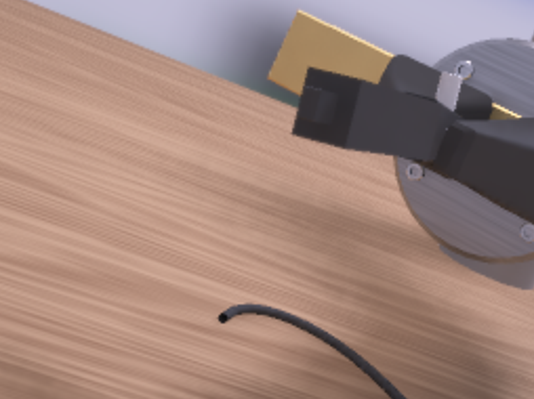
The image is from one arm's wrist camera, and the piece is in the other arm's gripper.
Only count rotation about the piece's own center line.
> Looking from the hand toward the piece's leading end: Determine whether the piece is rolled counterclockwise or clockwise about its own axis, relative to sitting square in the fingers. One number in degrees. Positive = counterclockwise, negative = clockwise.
-12
